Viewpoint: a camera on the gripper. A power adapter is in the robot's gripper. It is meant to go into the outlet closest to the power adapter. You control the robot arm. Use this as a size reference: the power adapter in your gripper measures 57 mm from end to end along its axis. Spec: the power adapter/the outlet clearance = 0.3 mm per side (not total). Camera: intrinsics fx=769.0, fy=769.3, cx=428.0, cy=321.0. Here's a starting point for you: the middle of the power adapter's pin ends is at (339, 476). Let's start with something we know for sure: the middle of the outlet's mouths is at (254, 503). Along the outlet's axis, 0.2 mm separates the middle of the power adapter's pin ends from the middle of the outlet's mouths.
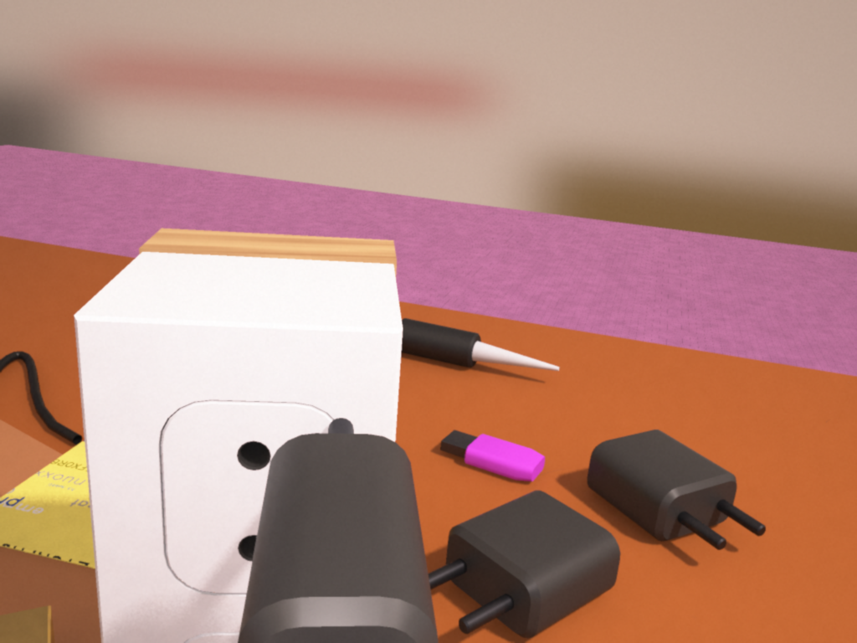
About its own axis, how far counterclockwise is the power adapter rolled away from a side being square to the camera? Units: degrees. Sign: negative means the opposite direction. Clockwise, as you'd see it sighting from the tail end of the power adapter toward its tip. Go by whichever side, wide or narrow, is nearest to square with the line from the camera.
-1
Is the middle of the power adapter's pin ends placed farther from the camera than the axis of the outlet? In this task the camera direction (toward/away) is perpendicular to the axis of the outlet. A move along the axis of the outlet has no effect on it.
no
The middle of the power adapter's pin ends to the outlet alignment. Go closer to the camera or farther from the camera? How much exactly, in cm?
farther, 0.8 cm
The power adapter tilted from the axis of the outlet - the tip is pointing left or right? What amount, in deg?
left, 1°
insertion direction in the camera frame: [-0.08, -0.33, 0.94]
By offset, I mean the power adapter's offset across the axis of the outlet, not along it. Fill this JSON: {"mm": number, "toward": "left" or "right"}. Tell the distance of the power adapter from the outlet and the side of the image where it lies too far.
{"mm": 14, "toward": "right"}
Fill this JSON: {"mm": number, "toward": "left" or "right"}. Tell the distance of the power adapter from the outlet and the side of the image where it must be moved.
{"mm": 14, "toward": "left"}
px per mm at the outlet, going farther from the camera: 4.9
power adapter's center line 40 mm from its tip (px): (336, 640)
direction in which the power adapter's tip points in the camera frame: [-0.10, -0.34, 0.94]
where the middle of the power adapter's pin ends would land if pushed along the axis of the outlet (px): (339, 475)
